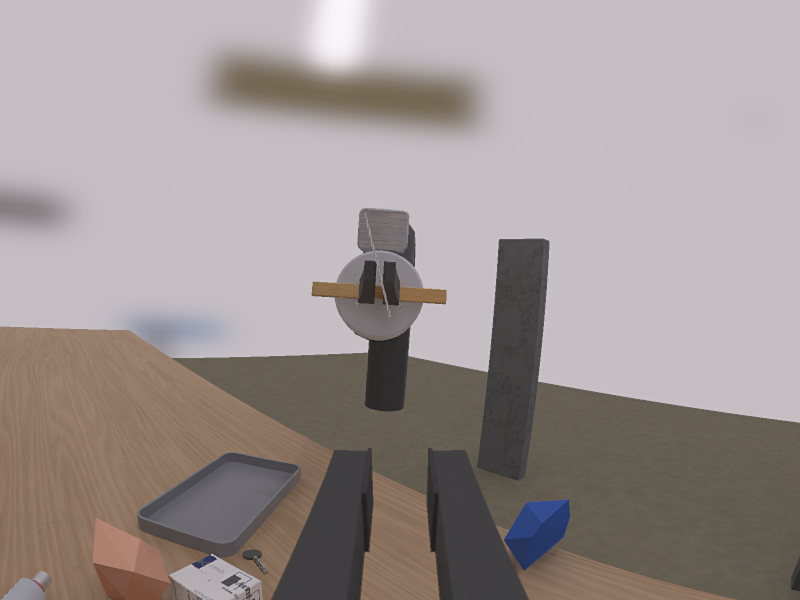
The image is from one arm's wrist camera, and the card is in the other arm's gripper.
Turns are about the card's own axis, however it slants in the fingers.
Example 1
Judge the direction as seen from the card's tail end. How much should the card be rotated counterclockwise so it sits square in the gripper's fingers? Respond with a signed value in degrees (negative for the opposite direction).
17
